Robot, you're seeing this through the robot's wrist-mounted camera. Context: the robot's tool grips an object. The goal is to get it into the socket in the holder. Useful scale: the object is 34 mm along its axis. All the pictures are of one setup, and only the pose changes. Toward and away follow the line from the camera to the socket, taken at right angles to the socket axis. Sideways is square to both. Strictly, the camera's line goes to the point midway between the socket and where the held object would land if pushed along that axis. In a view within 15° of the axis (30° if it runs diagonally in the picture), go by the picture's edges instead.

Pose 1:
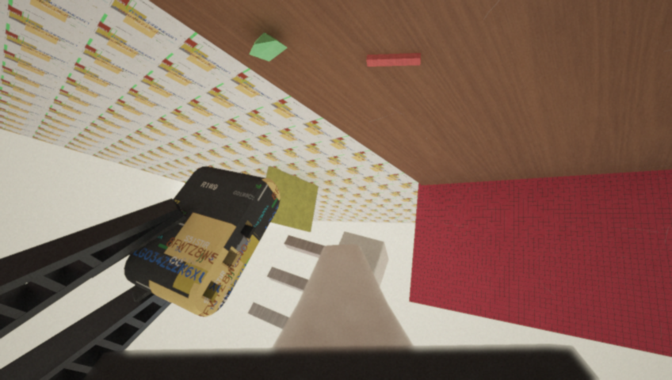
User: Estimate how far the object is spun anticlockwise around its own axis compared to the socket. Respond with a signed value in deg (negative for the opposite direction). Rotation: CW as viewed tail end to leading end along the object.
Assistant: 0.0
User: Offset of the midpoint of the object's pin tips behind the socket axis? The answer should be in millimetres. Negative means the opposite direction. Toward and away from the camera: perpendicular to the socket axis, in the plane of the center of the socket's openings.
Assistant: -0.7
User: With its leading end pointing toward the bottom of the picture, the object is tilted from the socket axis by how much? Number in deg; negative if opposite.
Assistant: -0.3
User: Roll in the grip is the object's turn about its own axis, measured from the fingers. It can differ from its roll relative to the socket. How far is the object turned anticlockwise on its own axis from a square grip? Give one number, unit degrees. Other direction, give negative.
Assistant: 31.7

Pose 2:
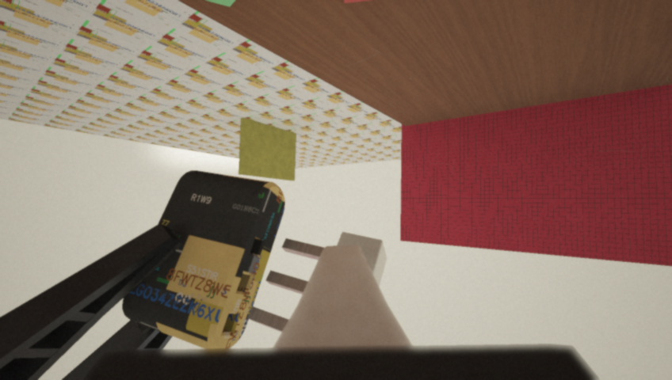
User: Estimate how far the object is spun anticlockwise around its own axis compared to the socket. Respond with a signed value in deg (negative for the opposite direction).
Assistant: -13.1
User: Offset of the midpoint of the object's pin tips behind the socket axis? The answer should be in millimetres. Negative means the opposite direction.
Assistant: 4.8
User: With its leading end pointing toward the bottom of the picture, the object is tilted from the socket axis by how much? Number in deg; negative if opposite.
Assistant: -1.6
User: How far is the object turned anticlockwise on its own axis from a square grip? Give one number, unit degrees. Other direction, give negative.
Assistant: 30.5
